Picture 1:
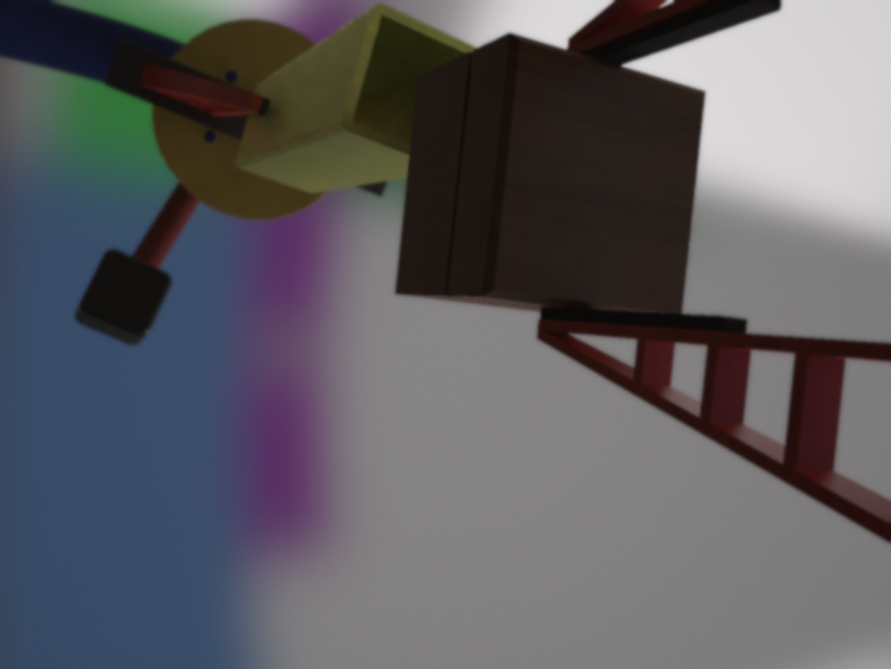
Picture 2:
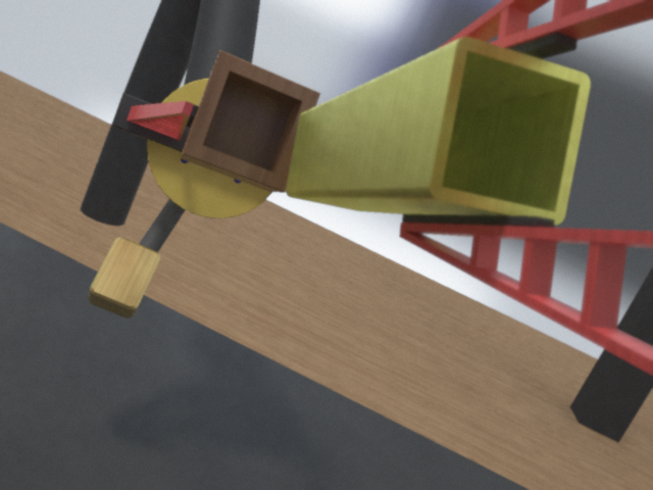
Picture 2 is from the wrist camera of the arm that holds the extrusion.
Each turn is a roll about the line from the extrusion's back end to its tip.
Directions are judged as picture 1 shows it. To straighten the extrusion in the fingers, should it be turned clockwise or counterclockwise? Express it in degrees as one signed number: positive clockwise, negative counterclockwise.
3
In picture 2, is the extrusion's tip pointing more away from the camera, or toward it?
away
